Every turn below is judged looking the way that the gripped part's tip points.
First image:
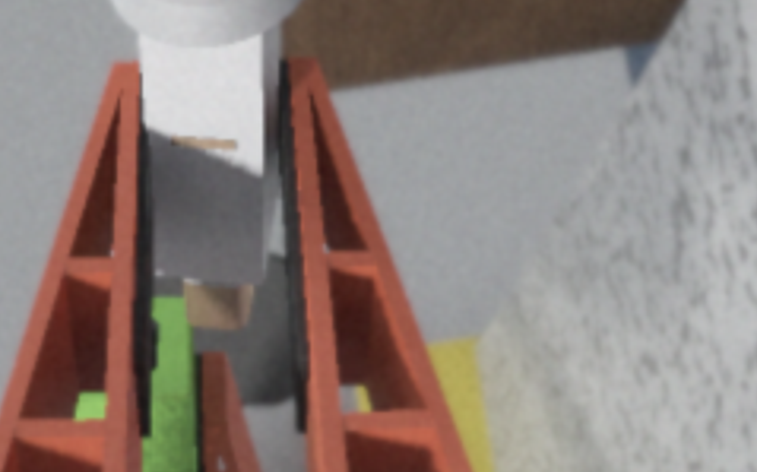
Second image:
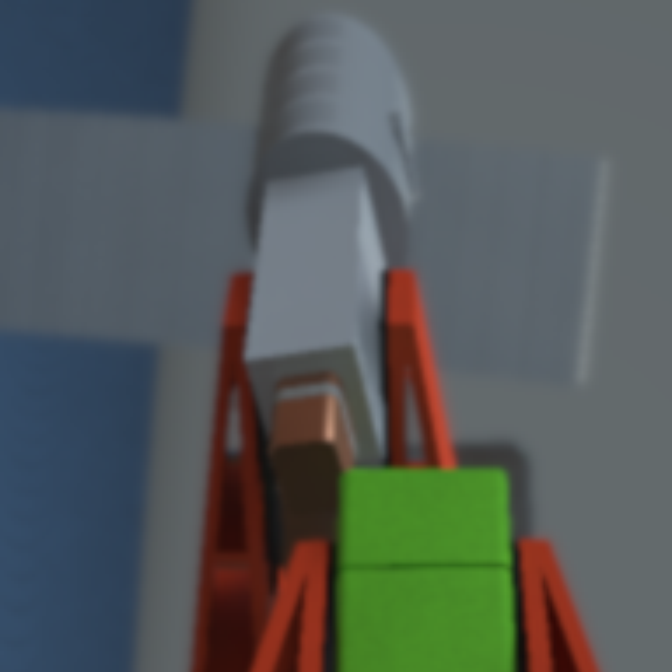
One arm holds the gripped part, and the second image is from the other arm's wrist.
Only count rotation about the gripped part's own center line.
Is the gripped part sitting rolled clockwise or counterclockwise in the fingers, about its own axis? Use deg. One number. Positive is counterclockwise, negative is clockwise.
-9.3
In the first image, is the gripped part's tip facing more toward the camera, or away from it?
away
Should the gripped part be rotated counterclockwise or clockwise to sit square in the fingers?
counterclockwise
